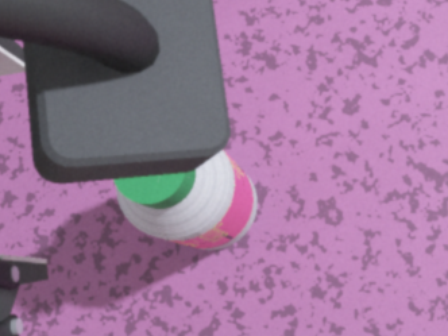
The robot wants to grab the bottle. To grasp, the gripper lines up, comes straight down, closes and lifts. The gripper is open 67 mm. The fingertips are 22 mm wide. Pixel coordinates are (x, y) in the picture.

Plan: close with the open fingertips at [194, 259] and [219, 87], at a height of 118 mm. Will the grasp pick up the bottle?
No
